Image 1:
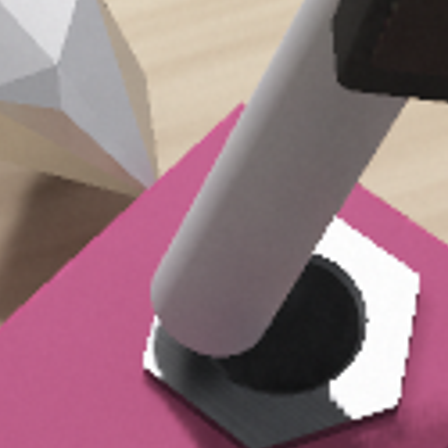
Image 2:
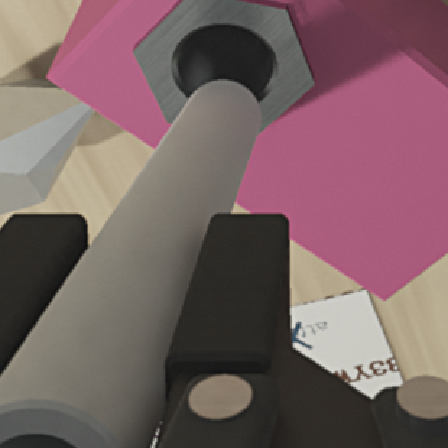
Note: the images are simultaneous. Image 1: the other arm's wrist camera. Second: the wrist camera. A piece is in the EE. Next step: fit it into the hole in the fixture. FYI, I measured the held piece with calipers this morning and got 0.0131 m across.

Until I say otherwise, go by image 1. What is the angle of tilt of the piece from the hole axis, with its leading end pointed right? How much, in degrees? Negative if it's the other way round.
-21
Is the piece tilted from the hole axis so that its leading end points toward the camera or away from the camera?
toward
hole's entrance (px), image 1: (283, 319)
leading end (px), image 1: (209, 302)
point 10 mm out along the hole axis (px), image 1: (281, 268)
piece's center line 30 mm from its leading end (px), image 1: (308, 133)
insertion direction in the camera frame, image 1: [-0.01, 0.67, 0.74]
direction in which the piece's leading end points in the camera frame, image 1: [-0.36, 0.67, 0.65]
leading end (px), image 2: (223, 117)
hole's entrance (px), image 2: (224, 68)
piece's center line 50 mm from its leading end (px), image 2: (160, 244)
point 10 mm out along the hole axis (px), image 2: (219, 103)
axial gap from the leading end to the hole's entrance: 3.5 mm
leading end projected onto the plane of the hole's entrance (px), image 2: (224, 105)
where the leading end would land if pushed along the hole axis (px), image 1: (211, 319)
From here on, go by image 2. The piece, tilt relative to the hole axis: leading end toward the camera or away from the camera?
away
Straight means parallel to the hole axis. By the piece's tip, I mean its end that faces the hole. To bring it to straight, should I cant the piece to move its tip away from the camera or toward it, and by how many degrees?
Tip toward the camera, 20°
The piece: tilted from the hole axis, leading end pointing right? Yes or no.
yes
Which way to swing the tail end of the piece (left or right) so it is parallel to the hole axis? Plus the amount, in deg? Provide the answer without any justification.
right, 6°
